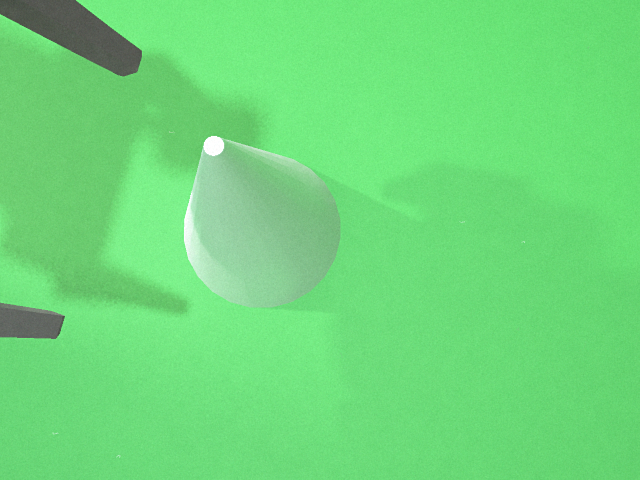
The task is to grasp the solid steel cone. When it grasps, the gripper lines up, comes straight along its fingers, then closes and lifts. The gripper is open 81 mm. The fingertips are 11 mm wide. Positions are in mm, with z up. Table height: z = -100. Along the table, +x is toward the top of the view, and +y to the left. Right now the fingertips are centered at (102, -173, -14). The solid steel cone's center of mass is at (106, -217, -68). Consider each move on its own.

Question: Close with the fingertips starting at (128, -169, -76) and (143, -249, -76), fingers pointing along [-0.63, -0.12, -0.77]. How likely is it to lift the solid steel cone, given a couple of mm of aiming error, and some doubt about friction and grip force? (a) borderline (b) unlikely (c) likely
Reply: b

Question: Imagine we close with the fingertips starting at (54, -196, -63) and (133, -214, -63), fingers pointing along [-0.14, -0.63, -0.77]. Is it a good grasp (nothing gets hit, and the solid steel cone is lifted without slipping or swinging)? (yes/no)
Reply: no

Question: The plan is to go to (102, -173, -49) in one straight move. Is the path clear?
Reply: Yes

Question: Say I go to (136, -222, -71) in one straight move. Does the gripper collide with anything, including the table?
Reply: Yes.

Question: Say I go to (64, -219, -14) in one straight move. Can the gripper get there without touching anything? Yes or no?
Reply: No
